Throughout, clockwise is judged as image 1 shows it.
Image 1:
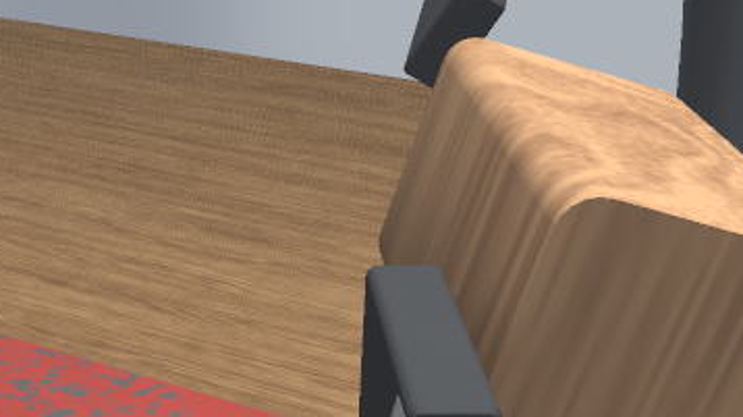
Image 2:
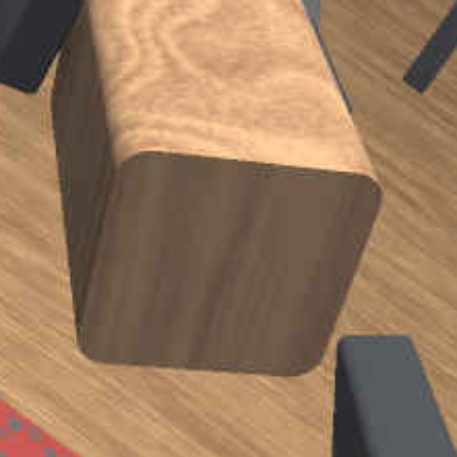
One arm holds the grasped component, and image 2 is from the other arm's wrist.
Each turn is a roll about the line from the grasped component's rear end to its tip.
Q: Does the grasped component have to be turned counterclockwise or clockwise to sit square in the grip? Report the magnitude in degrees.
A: counterclockwise, 16 degrees
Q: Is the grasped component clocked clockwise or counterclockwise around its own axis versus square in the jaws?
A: clockwise
